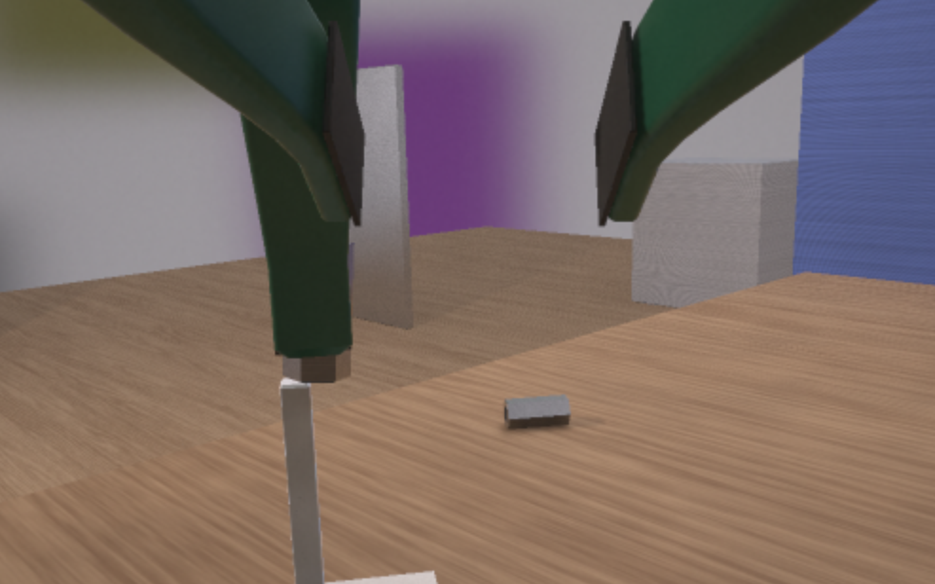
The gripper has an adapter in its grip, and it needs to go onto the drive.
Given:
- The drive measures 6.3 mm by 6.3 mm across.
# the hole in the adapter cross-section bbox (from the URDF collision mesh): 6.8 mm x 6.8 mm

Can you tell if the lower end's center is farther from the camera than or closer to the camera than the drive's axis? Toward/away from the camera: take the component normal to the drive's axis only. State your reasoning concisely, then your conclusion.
Lower end at (316, 377), drive at (295, 380)
Gap along the axis ≈ 3.6 mm
Pushed straight on, it lands at (317, 393)
Its miss has a component of 14.7 px closer to the camera
Scale that way ≈ 1.33 px/mm
Offset = 14.7 / 1.33 = 11.1 mm
=> closer
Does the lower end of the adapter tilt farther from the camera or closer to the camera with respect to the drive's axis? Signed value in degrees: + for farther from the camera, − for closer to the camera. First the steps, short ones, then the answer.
Lower end at (316, 377)
10 mm back along its center line: (317, 328)
If it were straight, that would be at (313, 329)
The difference has a component of 0.8 px farther from the camera
At about 1.08 px/mm, that's 0.8 / 1.08 = 0.7 mm
Its upper end leans asin(0.7 / 10) = 4° that way, so its lower end points closer to the camera
=> -4
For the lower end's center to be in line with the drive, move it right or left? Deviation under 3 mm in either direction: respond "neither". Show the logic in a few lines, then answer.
Lower end at (316, 377), drive at (295, 380)
Gap along the axis ≈ 3.6 mm
Pushed straight on, it lands at (317, 393)
Its miss has a component of 21.9 px right
Scale that way ≈ 4.82 px/mm
Offset = 21.9 / 4.82 = 4.5 mm
=> left
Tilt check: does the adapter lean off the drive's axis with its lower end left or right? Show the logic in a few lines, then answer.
Lower end at (316, 377)
10 mm back along its center line: (317, 328)
If it were straight, that would be at (313, 329)
The difference has a component of 4.4 px right
At about 5.0 px/mm, that's 4.4 / 5.0 = 0.9 mm
Its upper end leans asin(0.9 / 10) = 5° that way, so its lower end points left
=> left
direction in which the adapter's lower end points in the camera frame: [-0.05, 0.99, 0.12]
